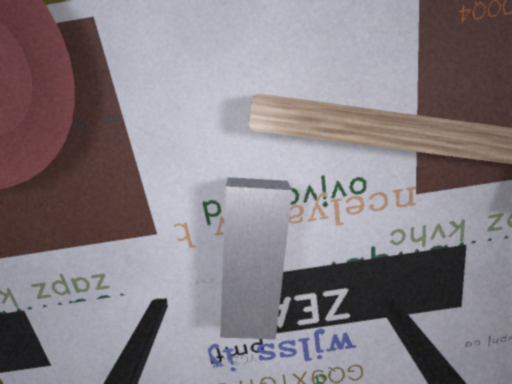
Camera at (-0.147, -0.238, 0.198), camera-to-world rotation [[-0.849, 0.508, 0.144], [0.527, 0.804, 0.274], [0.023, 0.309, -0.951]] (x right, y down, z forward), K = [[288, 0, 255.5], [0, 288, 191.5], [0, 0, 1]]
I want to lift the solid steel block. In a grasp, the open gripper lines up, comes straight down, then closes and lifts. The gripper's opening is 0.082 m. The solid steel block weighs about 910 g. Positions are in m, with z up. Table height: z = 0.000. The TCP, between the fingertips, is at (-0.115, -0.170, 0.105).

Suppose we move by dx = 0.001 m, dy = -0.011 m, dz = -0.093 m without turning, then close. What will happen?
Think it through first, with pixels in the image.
Open fingertips: (193, 198) and (313, 199)
Their height above the table: 0.012 m
Way in: clear.
The fingers overlap it by 0.011 m from their tips.
Width at the pads: 0.042 m
Once gripped, the pads press on it head-on.
Weight: about 910 g
Center of mass: (252, 261), 0.049 m horizontally from the middle of where it's gripped
That's more twist than the pads can resist.
Answer: It swings in the fingers, since they grip too far from its center of mass.
